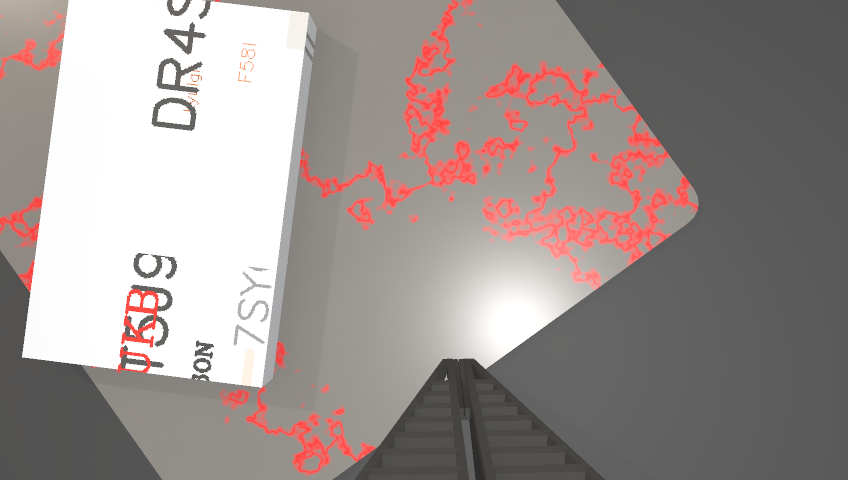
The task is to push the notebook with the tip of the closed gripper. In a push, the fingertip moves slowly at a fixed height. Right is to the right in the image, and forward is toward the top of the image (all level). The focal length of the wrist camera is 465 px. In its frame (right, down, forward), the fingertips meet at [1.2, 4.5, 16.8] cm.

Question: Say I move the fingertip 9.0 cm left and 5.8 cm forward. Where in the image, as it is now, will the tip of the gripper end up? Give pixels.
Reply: [211, 203]

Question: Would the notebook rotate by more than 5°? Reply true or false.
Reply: false

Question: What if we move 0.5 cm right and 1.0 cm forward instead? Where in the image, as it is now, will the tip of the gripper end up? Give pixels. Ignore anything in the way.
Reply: [473, 336]
